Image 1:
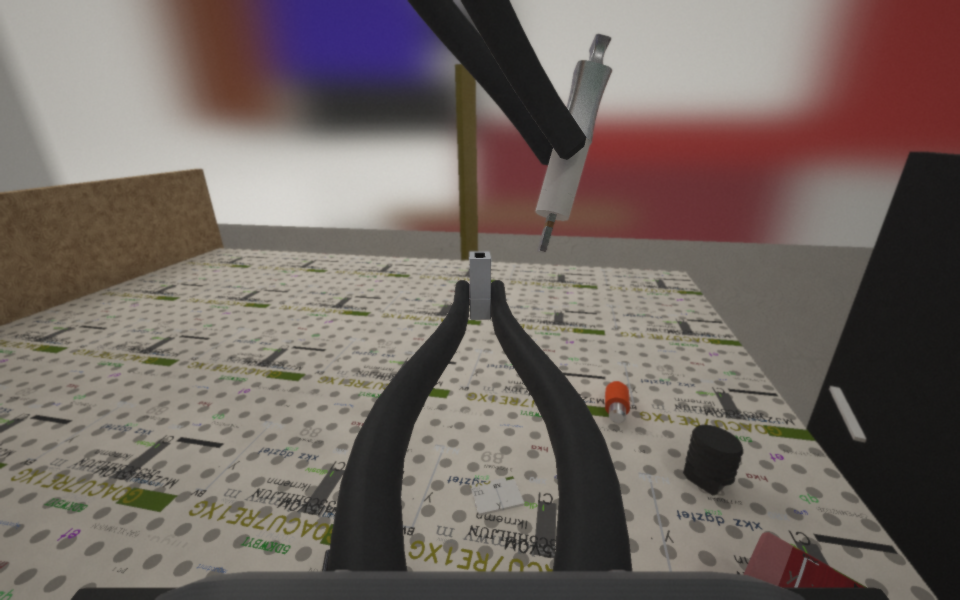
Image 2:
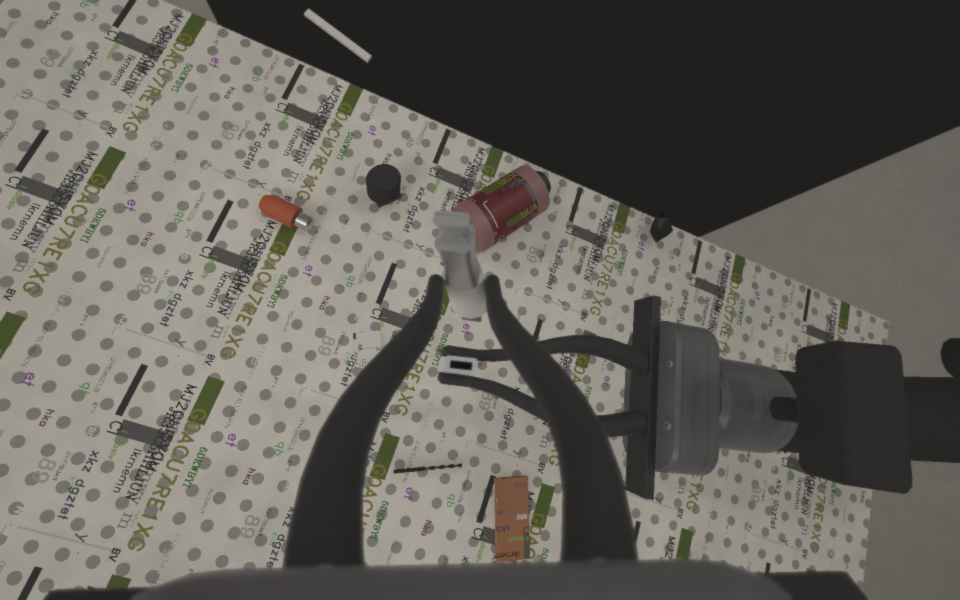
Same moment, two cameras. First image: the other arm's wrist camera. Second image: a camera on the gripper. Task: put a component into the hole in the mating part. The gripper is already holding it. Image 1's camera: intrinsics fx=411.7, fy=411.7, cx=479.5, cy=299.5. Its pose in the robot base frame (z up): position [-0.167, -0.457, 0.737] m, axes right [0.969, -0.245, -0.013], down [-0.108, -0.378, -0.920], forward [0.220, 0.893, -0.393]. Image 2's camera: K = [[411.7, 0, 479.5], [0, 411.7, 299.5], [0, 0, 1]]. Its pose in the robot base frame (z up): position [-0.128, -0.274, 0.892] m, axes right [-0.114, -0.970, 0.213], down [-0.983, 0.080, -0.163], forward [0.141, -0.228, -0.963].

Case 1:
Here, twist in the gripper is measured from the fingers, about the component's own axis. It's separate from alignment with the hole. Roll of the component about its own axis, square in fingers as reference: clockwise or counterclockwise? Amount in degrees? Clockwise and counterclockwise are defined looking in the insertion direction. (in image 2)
11 degrees clockwise

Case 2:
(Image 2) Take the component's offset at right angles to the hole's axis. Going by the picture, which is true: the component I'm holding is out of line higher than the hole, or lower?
higher

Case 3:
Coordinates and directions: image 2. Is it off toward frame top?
Yes

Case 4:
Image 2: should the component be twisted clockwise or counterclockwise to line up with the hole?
counterclockwise

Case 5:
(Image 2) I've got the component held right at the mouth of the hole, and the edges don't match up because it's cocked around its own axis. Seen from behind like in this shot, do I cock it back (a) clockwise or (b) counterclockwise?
b

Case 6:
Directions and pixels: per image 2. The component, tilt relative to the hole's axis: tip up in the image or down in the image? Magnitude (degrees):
17 degrees down

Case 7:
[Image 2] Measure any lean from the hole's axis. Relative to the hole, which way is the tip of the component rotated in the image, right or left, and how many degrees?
Right, 10 degrees
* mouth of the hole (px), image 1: (479, 254)
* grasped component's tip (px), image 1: (541, 252)
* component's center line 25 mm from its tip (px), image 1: (559, 187)
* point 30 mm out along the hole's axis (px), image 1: (479, 173)
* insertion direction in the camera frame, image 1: [0.00, 0.96, 0.29]
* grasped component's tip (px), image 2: (472, 318)
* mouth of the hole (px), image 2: (461, 365)
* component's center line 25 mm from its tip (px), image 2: (467, 294)
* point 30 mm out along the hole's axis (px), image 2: (465, 362)
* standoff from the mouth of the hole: 2 mm
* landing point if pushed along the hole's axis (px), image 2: (472, 319)
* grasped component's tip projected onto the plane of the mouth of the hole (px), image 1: (541, 255)

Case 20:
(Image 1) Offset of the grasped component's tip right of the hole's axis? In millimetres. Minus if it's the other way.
23

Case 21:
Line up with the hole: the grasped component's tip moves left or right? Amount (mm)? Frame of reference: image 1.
23 mm left
